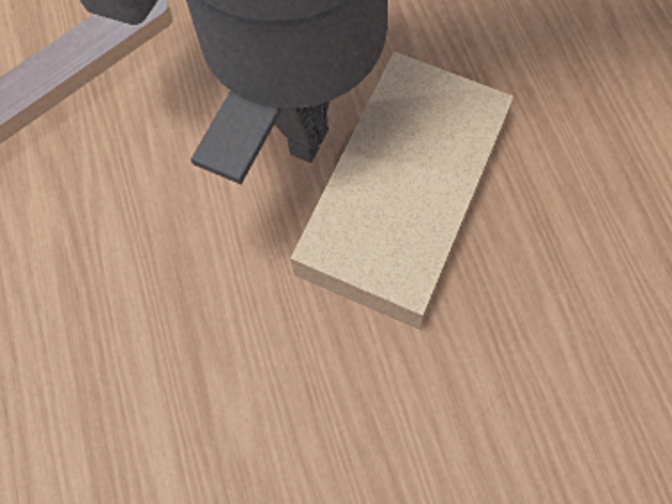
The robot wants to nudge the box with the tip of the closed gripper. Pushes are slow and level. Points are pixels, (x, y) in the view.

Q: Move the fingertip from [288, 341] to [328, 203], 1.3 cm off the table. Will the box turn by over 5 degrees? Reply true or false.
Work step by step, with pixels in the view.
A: In the view, it goes mostly up.
The center of mass is at [406, 184].
The push's line passes left of the center of mass.
Pushing up, left of the center of mass, turns it clockwise.
Answer: true
